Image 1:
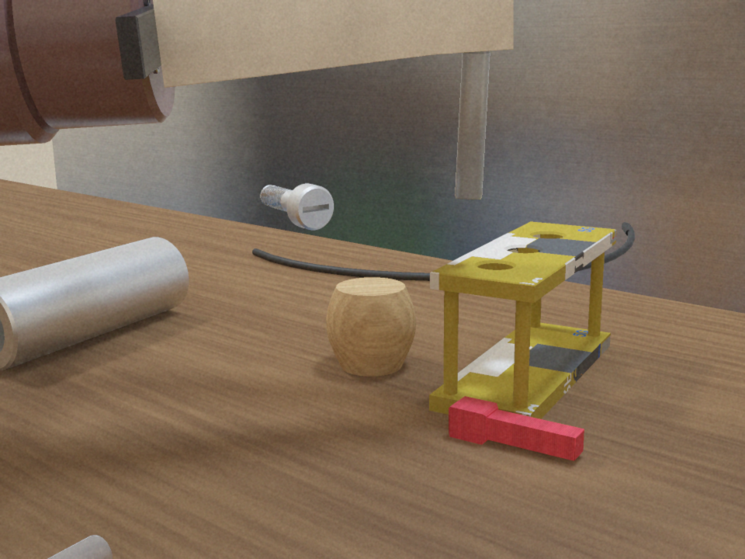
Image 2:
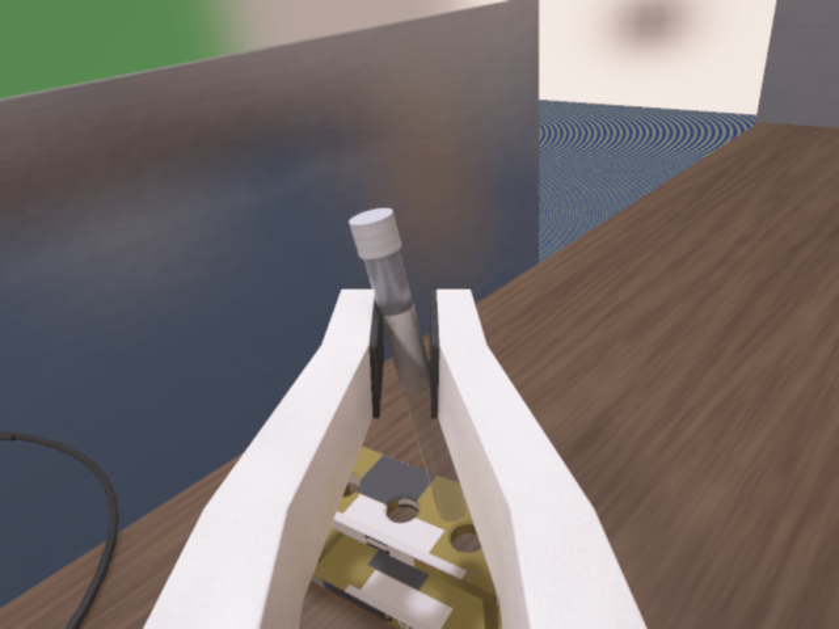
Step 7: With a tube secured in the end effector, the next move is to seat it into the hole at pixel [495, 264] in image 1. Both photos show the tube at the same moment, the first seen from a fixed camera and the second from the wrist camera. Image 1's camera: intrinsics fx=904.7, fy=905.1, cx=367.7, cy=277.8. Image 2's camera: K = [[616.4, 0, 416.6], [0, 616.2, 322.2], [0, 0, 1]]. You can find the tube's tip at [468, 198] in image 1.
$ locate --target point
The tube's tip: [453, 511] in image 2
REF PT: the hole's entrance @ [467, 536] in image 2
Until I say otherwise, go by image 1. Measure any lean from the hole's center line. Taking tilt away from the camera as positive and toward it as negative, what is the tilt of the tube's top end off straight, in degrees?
+8°

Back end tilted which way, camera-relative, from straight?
Away from the camera.

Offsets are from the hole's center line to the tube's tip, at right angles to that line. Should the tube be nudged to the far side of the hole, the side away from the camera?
No

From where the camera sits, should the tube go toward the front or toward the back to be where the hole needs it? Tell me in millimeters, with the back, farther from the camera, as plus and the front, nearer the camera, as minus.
-2.3 mm

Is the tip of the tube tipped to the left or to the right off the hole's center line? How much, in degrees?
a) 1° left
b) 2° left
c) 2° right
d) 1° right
b
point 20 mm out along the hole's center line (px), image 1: [496, 207]
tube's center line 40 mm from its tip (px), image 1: [474, 79]
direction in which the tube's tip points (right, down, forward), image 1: [-0.04, 0.99, 0.12]
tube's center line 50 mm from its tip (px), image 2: [416, 381]
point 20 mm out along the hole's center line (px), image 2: [464, 495]
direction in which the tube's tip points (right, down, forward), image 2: [0.23, 0.87, 0.44]
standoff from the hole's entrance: 22.5 mm
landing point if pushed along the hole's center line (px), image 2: [457, 559]
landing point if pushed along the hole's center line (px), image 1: [467, 262]

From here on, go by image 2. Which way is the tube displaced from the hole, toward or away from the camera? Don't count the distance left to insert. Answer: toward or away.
toward
